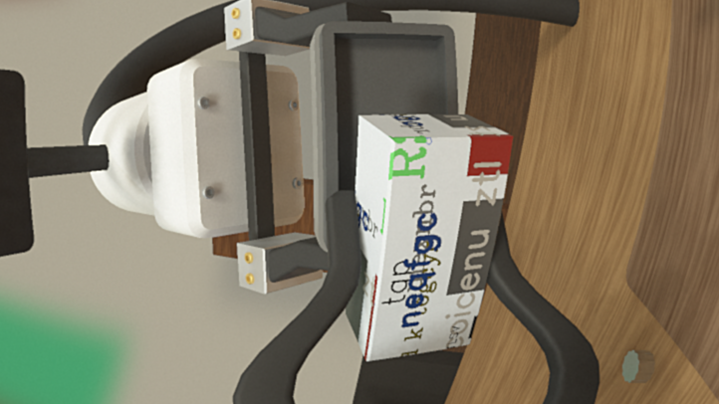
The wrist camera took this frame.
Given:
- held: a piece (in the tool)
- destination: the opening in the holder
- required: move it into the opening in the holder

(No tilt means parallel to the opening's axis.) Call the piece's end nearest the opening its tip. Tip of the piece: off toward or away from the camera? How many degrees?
Toward, 12°

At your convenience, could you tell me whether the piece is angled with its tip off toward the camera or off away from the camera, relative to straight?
Toward

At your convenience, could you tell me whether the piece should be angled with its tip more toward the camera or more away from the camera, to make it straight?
Away

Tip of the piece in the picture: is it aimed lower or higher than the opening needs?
higher

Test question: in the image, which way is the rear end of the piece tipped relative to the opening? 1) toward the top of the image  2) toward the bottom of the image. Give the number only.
2

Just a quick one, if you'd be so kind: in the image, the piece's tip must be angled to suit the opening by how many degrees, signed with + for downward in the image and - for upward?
+12°

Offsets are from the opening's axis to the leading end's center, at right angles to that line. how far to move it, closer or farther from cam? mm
closer, 7.0 mm

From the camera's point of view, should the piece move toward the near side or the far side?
Toward the near side.

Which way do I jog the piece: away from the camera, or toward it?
toward

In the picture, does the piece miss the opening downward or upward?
It misses downward in the picture.

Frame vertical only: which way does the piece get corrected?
Toward the top

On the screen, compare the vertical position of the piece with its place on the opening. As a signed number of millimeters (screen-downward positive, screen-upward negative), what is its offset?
+19.0 mm
